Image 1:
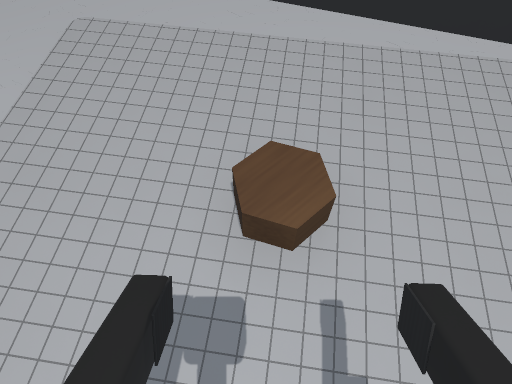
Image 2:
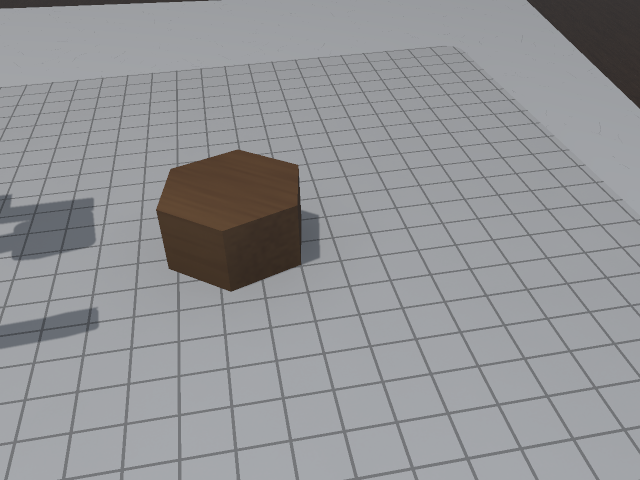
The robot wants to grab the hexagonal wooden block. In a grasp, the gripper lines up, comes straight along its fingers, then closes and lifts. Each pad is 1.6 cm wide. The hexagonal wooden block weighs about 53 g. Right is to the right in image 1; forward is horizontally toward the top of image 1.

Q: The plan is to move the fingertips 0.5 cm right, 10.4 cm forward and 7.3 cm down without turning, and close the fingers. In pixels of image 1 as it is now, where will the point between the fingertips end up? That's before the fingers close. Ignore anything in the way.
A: (278, 170)

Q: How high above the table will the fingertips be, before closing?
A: 3.0 cm

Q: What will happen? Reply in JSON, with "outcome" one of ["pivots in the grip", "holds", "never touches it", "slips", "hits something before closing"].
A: {"outcome": "holds"}

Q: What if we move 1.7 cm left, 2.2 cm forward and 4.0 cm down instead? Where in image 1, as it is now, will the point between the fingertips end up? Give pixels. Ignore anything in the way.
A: (236, 278)

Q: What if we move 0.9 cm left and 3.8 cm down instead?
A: (255, 330)

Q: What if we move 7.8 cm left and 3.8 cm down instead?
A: (80, 329)

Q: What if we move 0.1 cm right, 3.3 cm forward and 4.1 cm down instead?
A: (278, 256)
